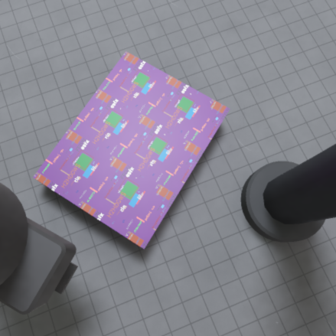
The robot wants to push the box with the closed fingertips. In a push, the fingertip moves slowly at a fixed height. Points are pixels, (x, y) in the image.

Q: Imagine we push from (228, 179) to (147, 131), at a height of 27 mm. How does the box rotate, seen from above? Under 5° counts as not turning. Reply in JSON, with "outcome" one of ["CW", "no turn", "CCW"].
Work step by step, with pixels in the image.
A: In the image, it goes mostly left.
The center of mass is at (134, 147).
The push's line passes above the center of mass.
Pushing left, above the center of mass, turns it counterclockwise.
Answer: {"outcome": "CCW"}
